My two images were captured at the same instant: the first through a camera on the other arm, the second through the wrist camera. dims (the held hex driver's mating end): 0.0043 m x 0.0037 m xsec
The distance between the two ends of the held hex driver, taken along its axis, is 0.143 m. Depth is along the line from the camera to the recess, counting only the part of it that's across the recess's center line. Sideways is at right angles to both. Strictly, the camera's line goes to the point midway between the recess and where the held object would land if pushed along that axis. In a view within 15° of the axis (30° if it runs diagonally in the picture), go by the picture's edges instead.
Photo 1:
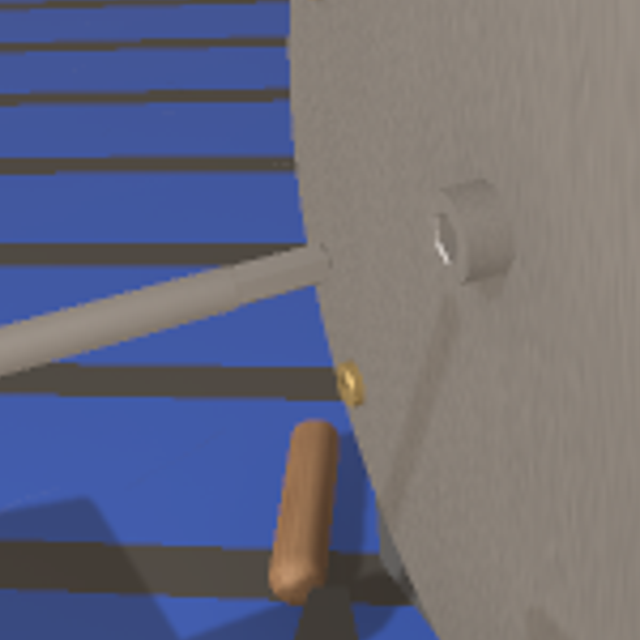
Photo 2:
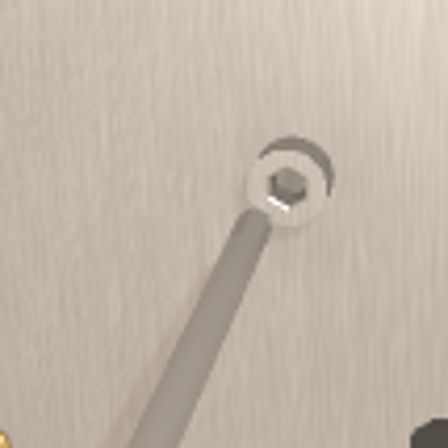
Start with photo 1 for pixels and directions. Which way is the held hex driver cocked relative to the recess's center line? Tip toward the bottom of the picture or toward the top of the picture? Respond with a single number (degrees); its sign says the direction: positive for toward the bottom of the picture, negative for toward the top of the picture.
-1

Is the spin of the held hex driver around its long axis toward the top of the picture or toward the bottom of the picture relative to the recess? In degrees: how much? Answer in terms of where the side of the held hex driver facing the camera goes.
Hard to tell from this view: probably between 27° up and 3° down. I'd look again from closer, or from another side.

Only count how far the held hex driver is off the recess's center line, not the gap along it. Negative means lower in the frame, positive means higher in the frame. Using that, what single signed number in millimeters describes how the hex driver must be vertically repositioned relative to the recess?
-1 mm

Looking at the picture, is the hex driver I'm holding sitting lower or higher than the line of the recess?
higher

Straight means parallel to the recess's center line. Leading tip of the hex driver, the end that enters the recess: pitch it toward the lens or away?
Toward the lens

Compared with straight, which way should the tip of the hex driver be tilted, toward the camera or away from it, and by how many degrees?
Toward the camera, 2°
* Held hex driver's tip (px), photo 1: (324, 261)
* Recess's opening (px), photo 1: (445, 238)
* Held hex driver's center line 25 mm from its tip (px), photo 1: (76, 330)
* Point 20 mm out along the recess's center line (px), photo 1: (259, 286)
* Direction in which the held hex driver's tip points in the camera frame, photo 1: [0.89, -0.21, 0.41]
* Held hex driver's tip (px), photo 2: (255, 222)
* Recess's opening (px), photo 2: (287, 188)
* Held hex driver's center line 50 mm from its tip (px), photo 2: (172, 405)
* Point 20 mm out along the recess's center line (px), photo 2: (256, 245)
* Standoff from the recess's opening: 13 mm
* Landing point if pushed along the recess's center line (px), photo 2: (275, 187)
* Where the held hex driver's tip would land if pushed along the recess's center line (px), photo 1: (438, 232)
